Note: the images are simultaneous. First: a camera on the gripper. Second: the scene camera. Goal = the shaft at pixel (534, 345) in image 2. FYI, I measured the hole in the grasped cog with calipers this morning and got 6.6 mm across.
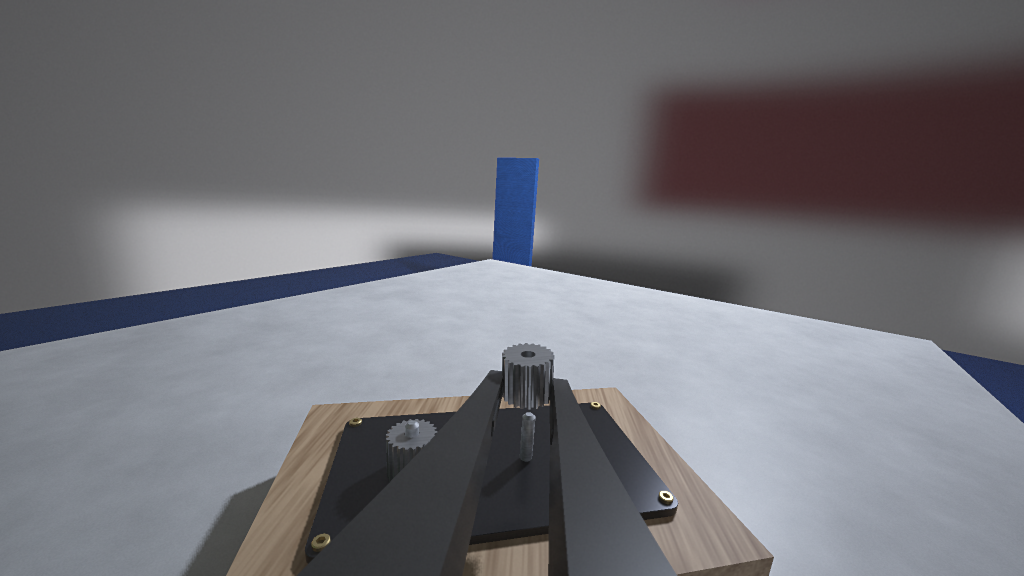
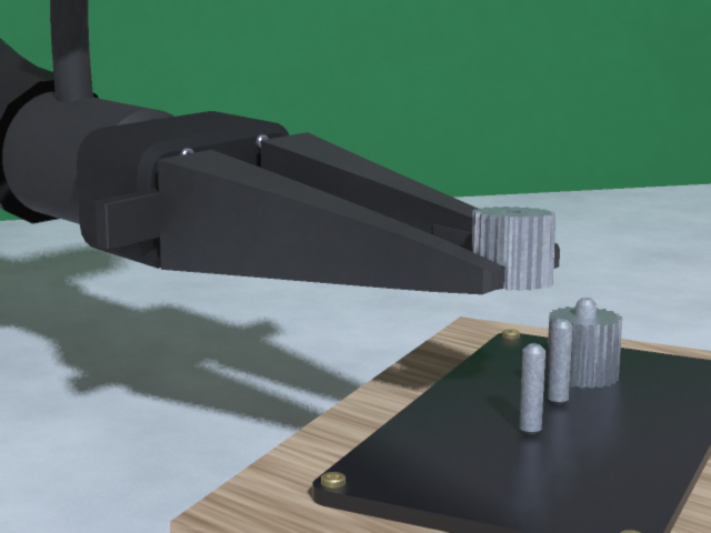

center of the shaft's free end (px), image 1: (529, 414)
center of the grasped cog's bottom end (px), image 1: (527, 394)
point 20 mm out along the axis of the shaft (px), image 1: (532, 377)
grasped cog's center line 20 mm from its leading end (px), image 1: (528, 354)
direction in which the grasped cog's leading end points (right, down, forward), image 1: [0.00, 0.96, 0.29]
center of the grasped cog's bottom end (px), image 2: (511, 283)
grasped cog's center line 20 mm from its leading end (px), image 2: (514, 212)
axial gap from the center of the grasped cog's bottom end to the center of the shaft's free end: 16.0 mm
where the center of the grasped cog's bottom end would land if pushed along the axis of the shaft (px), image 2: (509, 337)
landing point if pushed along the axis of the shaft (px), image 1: (525, 425)
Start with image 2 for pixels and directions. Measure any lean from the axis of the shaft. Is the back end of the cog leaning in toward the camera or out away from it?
away
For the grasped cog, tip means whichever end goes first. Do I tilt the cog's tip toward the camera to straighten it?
No.
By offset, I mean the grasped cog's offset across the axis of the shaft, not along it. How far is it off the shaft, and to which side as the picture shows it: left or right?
7.1 mm to the left
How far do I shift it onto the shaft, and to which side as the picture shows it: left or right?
7.1 mm to the right
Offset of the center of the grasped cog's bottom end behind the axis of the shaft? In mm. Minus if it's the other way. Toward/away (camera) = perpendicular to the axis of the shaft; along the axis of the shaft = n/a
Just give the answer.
6.7
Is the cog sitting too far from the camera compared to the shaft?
Yes
